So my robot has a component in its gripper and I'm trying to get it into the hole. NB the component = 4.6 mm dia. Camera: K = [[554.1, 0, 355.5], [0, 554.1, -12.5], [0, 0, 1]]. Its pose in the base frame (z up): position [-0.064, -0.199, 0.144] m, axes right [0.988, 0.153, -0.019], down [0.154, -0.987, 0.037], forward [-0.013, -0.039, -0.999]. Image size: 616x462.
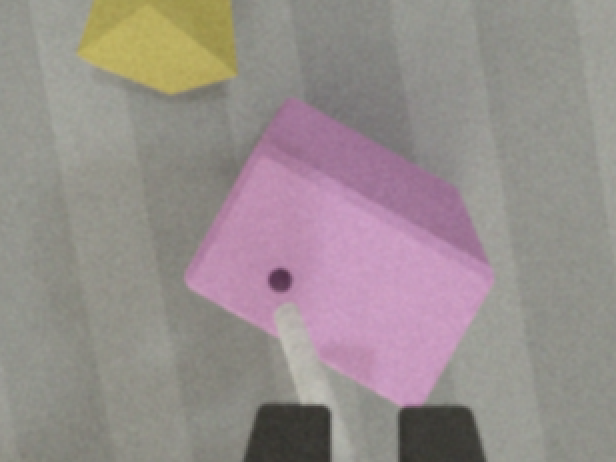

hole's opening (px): (280, 280)
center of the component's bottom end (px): (287, 315)
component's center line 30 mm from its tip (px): (337, 452)
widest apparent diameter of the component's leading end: 27 px
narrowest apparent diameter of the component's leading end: 22 px
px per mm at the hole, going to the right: 5.2
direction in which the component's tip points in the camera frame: [-0.34, -0.05, 0.94]
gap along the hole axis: 4.7 mm
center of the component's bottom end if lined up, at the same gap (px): (276, 295)
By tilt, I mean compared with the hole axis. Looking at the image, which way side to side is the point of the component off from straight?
Left
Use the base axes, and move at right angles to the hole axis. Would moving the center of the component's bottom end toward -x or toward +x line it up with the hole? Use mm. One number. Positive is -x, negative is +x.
2.5
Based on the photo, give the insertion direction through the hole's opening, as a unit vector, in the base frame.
[0.00, 0.00, -1.00]
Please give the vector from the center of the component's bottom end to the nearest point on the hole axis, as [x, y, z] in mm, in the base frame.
[-2.5, 3.4, 0.0]
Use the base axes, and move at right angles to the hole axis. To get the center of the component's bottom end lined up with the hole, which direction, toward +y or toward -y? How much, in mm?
+y, 3.4 mm
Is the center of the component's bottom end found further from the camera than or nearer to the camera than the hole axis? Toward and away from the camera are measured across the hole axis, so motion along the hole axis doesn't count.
further
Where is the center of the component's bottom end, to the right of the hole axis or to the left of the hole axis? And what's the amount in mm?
right, 2.8 mm
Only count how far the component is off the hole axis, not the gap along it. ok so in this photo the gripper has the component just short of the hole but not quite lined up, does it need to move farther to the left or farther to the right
farther to the left
